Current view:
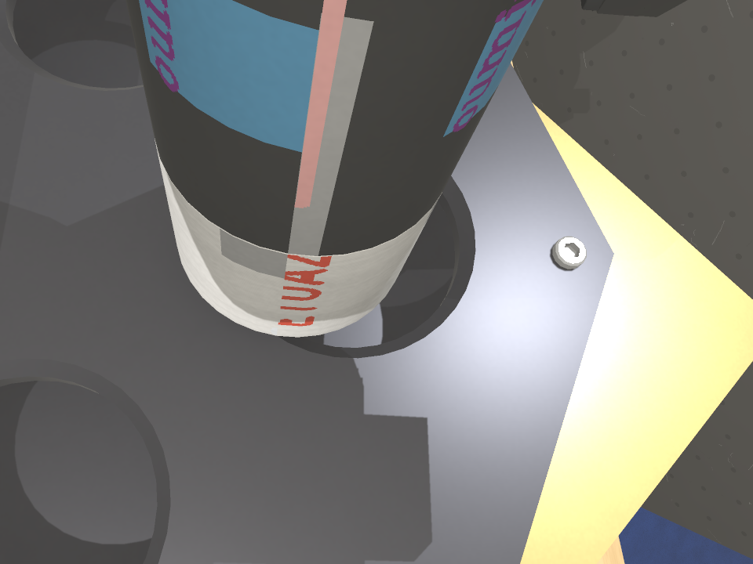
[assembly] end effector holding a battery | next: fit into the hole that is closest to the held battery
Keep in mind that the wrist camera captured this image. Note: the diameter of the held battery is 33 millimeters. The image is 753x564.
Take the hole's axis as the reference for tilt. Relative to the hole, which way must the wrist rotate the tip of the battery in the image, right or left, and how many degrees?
Right, 3 degrees

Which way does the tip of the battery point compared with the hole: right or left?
Left

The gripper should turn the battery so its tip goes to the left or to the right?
So the tip goes to the right.

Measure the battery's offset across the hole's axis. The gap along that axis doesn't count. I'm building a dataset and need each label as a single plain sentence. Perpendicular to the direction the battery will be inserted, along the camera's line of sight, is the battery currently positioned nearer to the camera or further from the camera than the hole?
It is positioned nearer to the camera.

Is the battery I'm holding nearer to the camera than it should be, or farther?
It's nearer than it should be.

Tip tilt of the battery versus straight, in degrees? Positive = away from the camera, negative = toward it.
-5°

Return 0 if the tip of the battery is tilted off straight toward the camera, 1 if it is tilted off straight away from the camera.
0

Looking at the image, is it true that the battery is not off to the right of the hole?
Yes

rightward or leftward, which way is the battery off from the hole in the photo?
leftward
